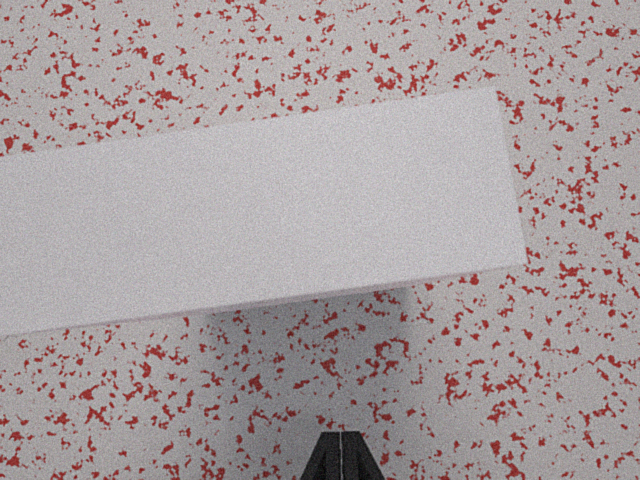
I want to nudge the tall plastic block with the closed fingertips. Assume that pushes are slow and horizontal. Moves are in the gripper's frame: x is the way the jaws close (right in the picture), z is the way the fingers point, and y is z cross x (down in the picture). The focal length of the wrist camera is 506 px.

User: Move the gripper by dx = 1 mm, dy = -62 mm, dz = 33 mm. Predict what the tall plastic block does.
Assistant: It slides, and turns counterclockwise by about 45° (seen from above).
